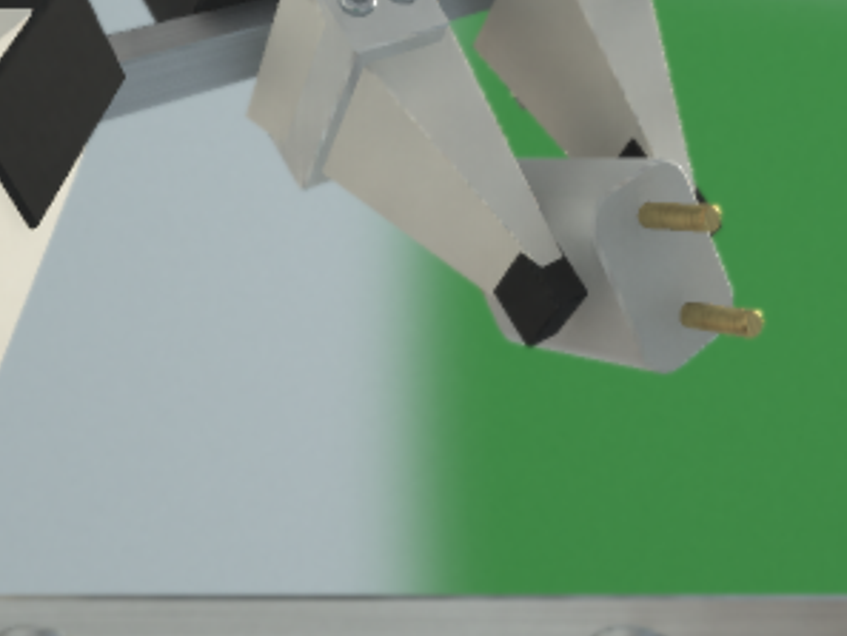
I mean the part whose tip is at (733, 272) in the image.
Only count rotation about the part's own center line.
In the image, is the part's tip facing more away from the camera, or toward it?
toward
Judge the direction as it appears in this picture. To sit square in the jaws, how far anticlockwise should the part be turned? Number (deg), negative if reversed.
-9
